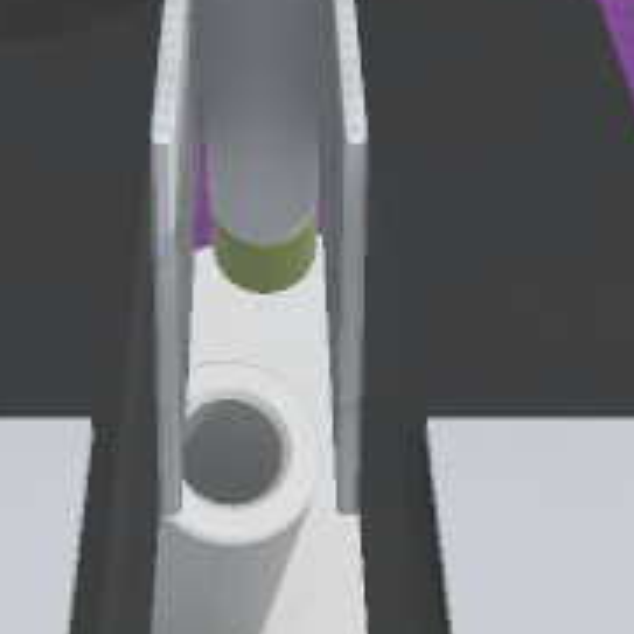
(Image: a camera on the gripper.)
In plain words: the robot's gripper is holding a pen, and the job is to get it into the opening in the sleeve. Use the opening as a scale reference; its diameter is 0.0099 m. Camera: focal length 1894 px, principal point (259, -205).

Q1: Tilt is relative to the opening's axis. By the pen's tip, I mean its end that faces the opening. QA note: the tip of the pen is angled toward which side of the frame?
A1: Right
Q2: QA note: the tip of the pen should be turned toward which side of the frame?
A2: Left
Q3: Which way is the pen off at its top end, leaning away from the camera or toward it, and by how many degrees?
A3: Toward the camera, 2°
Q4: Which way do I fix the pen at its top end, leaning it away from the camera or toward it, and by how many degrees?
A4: Away from the camera, 2°
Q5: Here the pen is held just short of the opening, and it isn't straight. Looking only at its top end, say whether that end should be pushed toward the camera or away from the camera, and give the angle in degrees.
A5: Away from the camera, 2°
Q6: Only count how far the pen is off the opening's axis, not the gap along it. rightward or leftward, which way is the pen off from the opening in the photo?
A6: leftward
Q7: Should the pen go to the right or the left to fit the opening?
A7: It should go to the right.
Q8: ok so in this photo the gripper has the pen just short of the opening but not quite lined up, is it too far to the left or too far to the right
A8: too far to the left
